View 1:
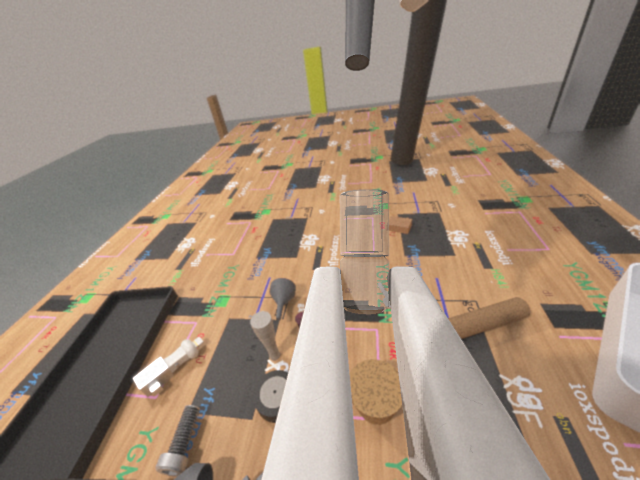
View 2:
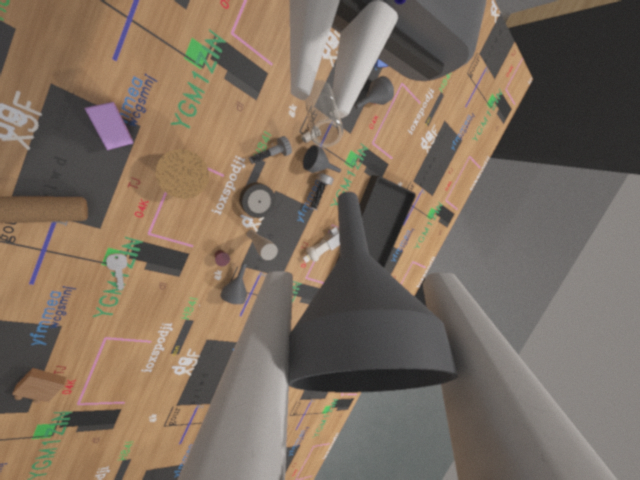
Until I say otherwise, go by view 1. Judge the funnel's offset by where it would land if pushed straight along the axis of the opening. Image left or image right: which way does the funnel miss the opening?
Image left

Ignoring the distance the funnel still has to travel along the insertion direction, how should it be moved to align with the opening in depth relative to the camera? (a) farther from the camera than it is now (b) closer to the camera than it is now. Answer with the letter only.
a

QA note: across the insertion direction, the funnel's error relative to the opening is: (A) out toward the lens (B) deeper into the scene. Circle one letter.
A

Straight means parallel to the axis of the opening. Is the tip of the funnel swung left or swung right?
It's swung left.

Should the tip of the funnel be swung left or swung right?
It should be swung right.

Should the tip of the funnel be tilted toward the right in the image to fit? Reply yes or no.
yes

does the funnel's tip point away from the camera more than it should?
no

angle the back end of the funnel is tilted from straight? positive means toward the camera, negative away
-4°

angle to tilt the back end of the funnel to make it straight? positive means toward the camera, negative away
+4°
